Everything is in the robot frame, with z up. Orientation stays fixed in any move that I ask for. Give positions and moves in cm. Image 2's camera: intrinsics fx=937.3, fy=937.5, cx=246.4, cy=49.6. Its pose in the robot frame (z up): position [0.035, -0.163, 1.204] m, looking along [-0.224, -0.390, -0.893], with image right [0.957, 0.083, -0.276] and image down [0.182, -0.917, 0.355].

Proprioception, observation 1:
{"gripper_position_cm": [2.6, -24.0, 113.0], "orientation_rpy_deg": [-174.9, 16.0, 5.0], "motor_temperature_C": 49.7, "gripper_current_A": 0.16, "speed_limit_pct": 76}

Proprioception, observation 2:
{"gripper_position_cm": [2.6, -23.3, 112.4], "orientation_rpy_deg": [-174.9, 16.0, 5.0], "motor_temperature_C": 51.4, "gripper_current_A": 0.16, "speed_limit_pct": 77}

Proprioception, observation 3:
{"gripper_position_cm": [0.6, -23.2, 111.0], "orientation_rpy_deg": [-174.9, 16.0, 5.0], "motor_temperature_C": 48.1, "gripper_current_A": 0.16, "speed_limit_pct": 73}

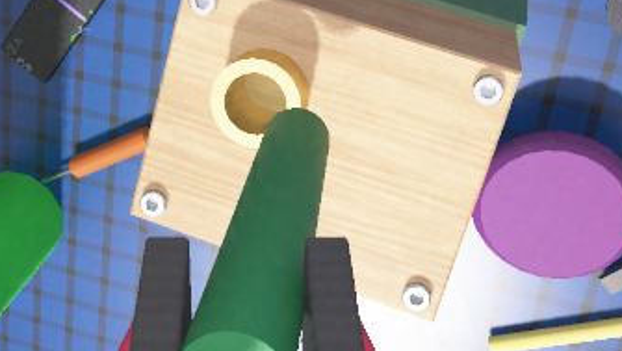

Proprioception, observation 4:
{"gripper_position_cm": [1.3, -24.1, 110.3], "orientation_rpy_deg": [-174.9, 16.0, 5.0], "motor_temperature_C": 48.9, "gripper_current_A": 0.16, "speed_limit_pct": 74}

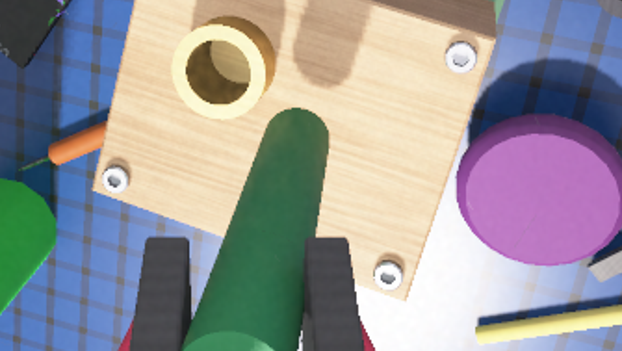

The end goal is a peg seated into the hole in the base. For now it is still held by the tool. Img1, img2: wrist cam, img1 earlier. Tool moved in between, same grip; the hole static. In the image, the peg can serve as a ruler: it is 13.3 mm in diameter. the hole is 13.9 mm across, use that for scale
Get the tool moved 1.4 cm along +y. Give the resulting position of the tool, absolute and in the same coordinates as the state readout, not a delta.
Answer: [1.3, -22.7, 110.3]

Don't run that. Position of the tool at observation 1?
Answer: [2.6, -24.0, 113.0]

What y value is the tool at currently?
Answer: -24.1
